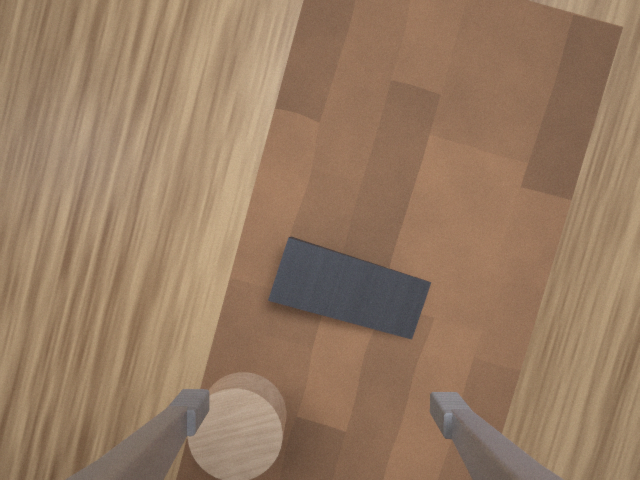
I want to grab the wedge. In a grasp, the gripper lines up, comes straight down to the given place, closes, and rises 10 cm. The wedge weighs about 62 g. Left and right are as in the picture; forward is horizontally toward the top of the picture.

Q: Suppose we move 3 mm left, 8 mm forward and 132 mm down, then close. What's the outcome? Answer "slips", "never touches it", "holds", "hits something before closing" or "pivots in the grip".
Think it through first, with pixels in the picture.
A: Open fingertips: (262, 300) and (370, 301)
Their height above the table: 10 mm
Way in: a finger hits the wedge at (372, 297).
Answer: hits something before closing

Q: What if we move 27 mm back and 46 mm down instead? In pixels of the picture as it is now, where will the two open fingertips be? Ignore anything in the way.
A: (239, 409) and (400, 411)

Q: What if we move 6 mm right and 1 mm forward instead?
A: (225, 398) and (445, 401)

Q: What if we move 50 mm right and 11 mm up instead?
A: (353, 416) and (594, 419)

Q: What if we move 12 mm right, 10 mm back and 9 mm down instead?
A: (250, 415) and (454, 417)

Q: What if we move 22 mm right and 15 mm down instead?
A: (278, 382) and (474, 384)

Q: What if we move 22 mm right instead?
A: (271, 400) and (491, 403)

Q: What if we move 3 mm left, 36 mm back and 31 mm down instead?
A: (226, 446) and (401, 448)
